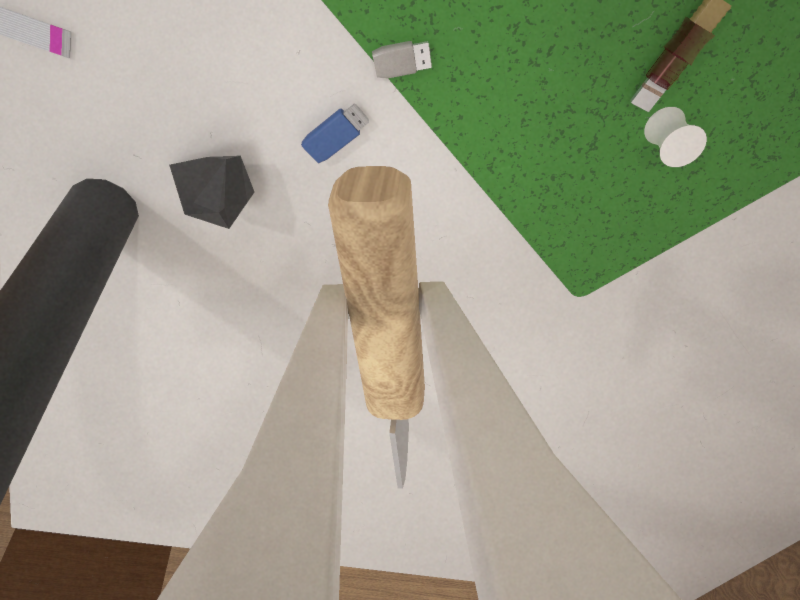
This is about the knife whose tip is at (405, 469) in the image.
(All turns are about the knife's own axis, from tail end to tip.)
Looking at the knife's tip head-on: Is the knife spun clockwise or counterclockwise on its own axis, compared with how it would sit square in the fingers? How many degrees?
9° counterclockwise
